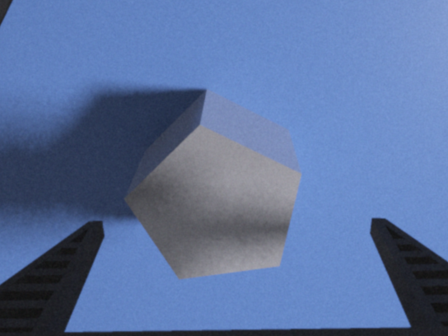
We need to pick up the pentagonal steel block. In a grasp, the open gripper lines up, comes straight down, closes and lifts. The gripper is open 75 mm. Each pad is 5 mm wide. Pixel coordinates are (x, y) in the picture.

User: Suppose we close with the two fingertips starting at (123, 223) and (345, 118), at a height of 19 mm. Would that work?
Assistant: Yes.
